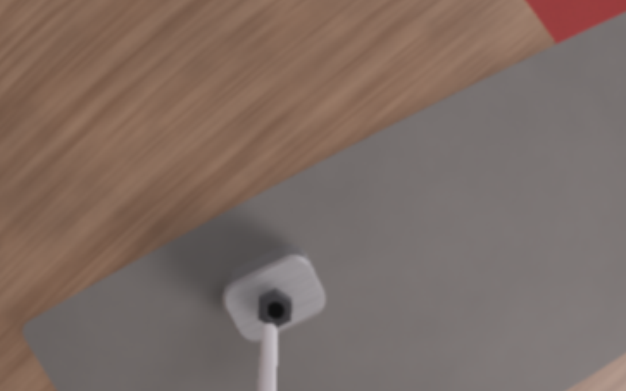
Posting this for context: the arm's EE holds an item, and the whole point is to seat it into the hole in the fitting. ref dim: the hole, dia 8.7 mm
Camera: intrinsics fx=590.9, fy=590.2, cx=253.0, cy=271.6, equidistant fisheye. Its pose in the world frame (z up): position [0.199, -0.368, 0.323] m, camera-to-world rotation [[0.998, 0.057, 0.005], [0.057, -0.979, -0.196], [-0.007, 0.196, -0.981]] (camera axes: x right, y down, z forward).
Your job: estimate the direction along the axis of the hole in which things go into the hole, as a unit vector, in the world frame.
[0.00, 0.00, -1.00]
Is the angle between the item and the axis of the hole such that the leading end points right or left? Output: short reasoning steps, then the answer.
Leading end at (269, 330)
50 mm back along its center line: (267, 372)
If it were straight, that would be at (271, 369)
The difference has a component of 4.4 px left
At about 2.66 px/mm, that's 4.4 / 2.66 = 1.7 mm
Its rear end leans asin(1.7 / 50) = 2° that way, so its leading end points right
So: right
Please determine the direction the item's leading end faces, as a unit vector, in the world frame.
[0.03, 0.03, -1.00]
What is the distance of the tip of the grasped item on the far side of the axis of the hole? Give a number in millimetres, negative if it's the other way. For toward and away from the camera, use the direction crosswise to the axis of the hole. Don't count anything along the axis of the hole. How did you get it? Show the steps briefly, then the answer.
Leading end at (269, 330), hole at (275, 311)
Gap along the axis ≈ 15.8 mm
Pushed straight in, it lands at (268, 320)
Its miss has a component of 9.0 px to the far side
Scale that way ≈ 2.0 px/mm
Offset = 9.0 / 2.0 = 4.5 mm
So: 4.5
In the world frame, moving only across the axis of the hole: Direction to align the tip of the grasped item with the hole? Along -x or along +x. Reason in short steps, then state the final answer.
Move right ≈ 3.7 mm, along [0.99, 0.15, 0.00]
Move to the far side ≈ -4.5 mm, along [0.15, -0.99, 0.00]
x: 3.7 × 0.99 + -4.5 × 0.15 = 3.0 mm
So: +x
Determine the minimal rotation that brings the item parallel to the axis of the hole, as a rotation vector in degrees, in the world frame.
[-2, 2, 0]
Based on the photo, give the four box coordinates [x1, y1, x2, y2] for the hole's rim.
[266, 302, 284, 319]
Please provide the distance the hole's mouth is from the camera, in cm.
28.4 cm
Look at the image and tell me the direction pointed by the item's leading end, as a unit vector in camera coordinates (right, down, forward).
[0.04, -0.22, 0.97]
